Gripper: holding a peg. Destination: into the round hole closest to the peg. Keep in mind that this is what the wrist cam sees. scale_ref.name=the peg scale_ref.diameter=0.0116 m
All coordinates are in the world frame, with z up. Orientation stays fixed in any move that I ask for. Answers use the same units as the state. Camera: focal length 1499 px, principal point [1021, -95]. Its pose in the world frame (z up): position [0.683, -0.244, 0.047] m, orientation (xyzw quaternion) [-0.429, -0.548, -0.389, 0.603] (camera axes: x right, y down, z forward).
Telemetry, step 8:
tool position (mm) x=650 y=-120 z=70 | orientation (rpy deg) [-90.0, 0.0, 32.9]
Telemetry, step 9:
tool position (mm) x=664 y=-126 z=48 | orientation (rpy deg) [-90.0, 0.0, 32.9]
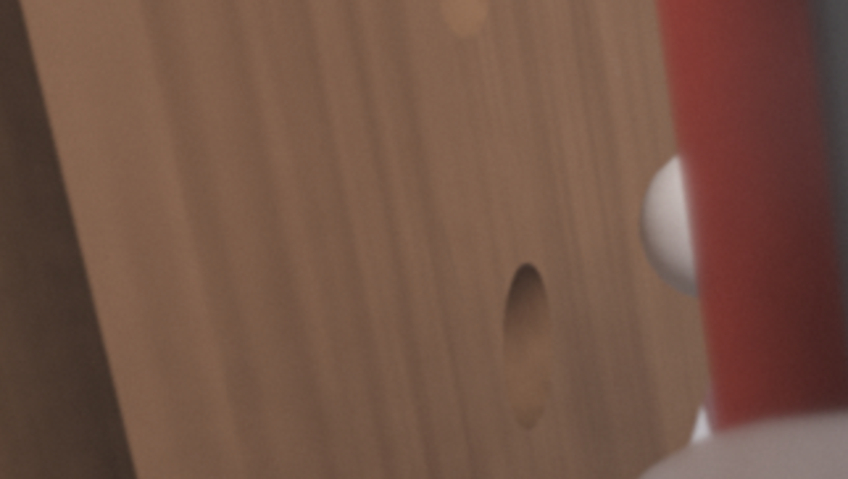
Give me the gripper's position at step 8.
x=650 y=-120 z=70
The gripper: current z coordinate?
48 mm
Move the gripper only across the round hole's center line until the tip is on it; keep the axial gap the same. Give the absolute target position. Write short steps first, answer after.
Now at x=664 y=-126 z=48
Move by x=7 y=4 z=0
x: 664 + 7 = 671
y: -126 + 4 = -122
z: 48 + 0 = 48
Final answer: x=671 y=-122 z=48
